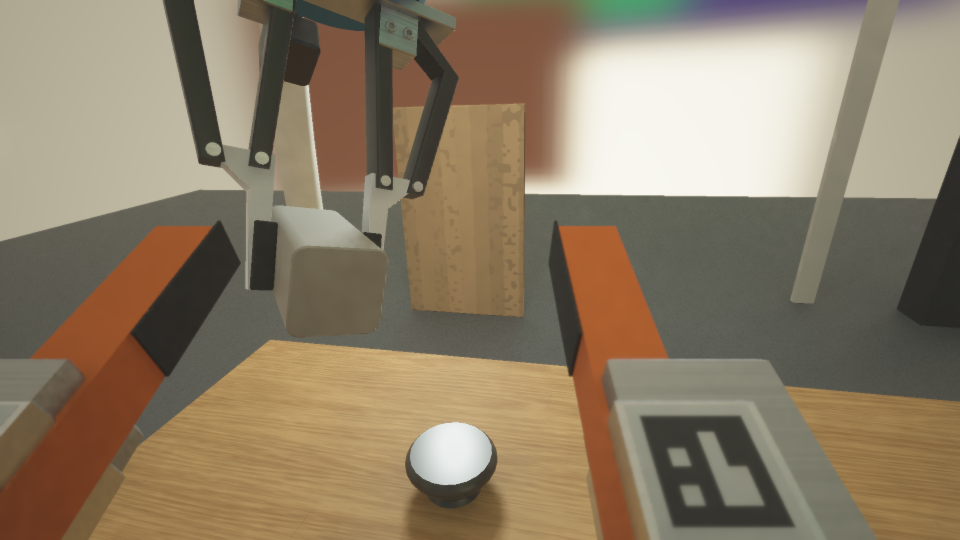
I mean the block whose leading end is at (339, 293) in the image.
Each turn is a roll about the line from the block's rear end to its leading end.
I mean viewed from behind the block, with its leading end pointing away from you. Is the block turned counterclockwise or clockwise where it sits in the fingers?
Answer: clockwise
